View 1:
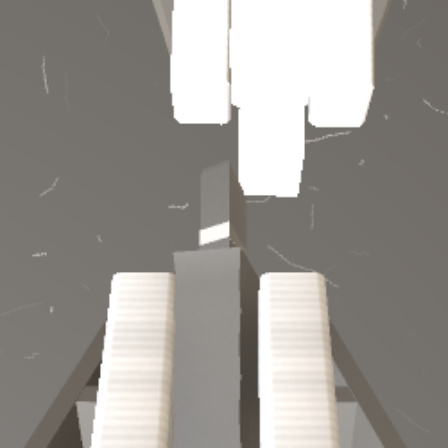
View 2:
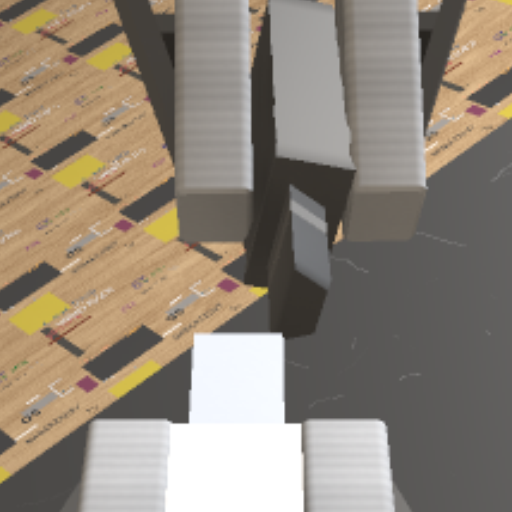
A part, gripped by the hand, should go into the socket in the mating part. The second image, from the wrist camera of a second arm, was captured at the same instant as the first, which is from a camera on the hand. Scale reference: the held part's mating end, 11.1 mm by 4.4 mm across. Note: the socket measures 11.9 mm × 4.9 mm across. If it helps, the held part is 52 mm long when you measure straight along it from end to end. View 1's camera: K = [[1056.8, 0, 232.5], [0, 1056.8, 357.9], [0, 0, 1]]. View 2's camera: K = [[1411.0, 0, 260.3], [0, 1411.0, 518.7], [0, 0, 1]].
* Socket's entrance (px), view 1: [269, 175]
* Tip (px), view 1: [222, 176]
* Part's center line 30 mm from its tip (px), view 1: [221, 389]
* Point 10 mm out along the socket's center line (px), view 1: [268, 240]
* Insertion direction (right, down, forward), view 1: [0.02, -0.98, 0.22]
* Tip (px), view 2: [302, 309]
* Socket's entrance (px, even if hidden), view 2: [239, 395]
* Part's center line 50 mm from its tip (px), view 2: [286, 62]
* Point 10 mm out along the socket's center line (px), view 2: [240, 338]
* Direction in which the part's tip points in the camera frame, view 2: [0.02, 0.73, -0.68]
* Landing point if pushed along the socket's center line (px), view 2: [303, 331]
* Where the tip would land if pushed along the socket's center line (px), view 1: [223, 150]
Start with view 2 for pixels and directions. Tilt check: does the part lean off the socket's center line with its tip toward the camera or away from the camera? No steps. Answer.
Away
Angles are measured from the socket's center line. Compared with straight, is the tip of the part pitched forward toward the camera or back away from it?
The tip is pitched back away from the camera.
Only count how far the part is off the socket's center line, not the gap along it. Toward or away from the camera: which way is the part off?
Toward the camera
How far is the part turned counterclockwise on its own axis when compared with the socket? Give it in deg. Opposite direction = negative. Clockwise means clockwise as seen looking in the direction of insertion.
12
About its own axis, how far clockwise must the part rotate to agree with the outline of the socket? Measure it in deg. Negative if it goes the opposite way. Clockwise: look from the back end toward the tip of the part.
12
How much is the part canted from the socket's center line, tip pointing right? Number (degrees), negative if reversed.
1
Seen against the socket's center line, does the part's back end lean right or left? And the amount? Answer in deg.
Left, 1 deg
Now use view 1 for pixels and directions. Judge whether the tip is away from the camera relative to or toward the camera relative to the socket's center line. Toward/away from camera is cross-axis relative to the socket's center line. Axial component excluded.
Toward
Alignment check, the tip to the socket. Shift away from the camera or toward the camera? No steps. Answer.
Away
